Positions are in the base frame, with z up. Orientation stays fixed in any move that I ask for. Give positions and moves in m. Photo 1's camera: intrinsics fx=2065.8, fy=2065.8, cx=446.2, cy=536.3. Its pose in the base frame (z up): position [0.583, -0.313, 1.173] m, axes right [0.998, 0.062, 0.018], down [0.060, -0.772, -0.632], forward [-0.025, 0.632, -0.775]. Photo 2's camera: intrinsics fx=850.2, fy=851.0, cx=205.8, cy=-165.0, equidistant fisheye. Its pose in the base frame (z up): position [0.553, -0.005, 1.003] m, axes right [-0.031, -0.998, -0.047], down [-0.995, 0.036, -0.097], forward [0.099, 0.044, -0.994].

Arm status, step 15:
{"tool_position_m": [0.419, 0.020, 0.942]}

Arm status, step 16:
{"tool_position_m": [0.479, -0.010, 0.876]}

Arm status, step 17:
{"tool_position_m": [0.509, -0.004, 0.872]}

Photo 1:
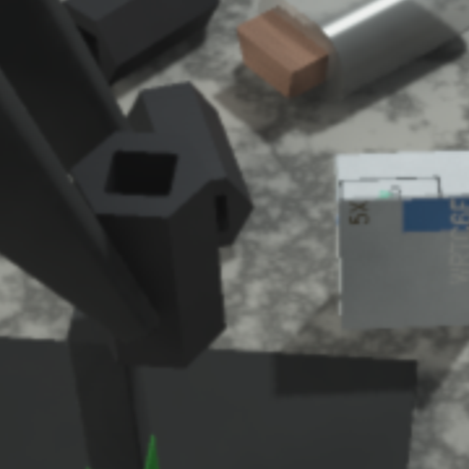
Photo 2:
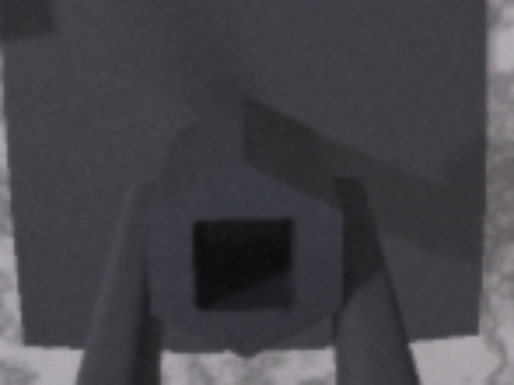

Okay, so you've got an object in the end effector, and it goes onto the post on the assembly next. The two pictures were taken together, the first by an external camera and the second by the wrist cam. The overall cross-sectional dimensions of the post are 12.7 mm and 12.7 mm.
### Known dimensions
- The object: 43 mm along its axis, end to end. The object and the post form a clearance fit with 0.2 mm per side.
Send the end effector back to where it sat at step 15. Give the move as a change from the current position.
[-0.090, 0.024, 0.070]
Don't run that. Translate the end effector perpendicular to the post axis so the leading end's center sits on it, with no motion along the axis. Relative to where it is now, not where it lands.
[-0.013, 0.000, 0.000]
